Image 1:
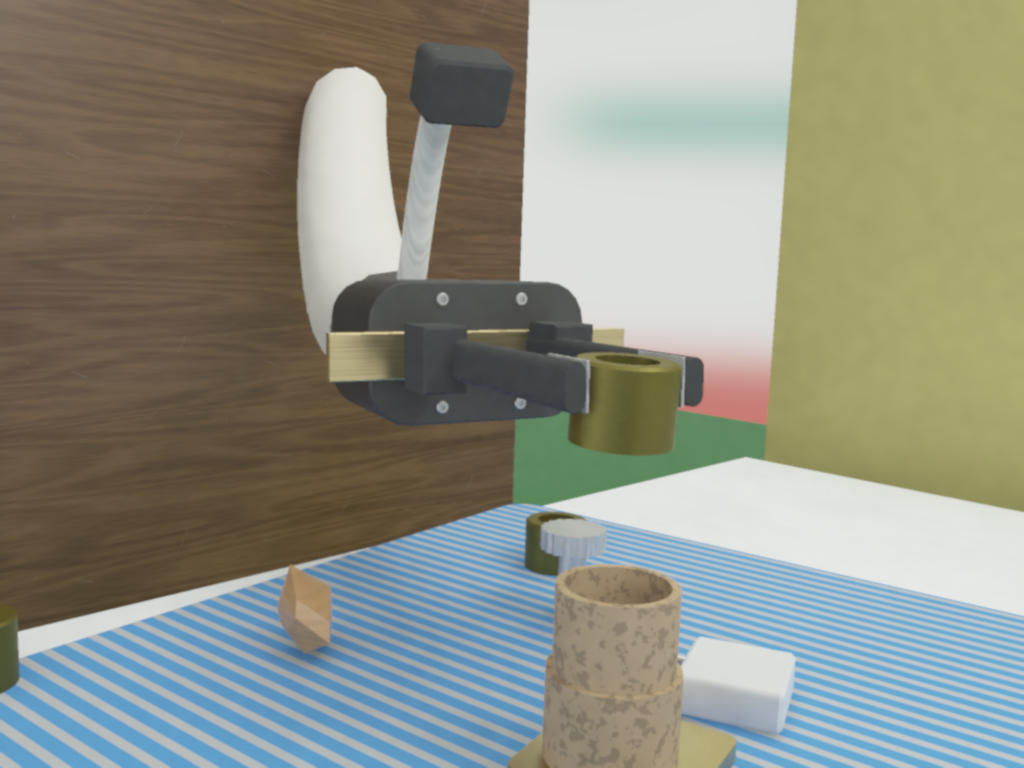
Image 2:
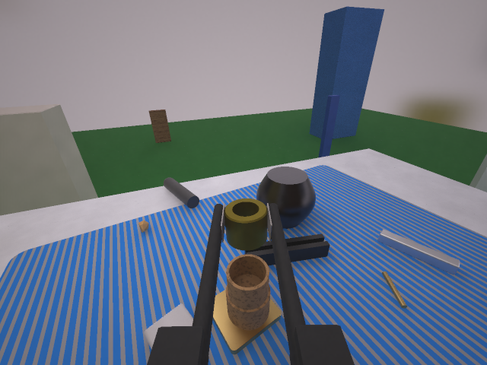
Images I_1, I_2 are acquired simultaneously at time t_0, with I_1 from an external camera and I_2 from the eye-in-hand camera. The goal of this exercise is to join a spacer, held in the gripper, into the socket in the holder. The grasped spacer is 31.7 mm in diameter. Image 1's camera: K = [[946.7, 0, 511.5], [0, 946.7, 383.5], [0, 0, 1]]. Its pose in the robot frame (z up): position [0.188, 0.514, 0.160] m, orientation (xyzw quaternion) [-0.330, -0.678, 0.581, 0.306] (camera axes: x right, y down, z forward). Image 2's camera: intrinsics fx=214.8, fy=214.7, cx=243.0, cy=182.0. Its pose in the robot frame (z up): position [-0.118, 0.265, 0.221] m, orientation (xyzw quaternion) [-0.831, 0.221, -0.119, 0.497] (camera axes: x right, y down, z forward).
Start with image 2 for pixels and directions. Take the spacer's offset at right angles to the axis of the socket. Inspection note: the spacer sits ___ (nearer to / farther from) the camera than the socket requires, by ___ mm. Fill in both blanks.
Nearer to, 3.0 mm
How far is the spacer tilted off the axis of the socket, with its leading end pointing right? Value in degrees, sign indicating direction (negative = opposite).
1
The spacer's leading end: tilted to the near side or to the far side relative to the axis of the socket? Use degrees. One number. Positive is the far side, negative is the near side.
-2
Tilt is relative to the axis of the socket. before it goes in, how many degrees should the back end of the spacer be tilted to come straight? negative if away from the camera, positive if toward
+2°
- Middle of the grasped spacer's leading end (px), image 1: (620, 442)
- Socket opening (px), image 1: (618, 584)
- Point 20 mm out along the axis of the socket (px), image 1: (621, 520)
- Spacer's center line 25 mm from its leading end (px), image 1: (627, 360)
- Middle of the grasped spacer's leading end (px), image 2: (246, 235)
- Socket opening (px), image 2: (247, 270)
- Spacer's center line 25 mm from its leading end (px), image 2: (245, 208)
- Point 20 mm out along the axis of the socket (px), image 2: (247, 254)
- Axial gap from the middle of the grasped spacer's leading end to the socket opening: 43.3 mm
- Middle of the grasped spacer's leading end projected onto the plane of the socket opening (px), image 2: (247, 273)
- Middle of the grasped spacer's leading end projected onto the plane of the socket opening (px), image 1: (613, 581)
